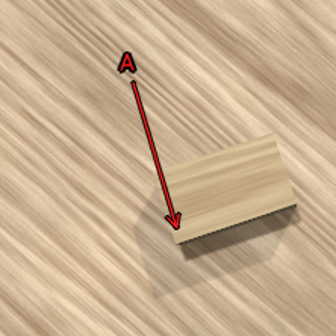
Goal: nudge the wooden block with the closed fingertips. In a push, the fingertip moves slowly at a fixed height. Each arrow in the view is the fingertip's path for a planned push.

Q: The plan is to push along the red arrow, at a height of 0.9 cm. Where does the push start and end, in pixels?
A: From (133, 82) to (176, 227)

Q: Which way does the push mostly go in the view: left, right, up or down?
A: down

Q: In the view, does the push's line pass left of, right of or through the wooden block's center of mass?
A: Left of it

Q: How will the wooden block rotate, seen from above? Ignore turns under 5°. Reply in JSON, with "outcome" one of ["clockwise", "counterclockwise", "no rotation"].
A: {"outcome": "counterclockwise"}
